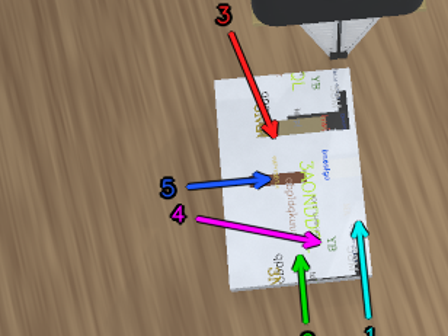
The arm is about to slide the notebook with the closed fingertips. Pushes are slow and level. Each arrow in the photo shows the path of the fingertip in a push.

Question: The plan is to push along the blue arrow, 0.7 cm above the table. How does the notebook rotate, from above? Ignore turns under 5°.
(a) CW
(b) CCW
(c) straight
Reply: c
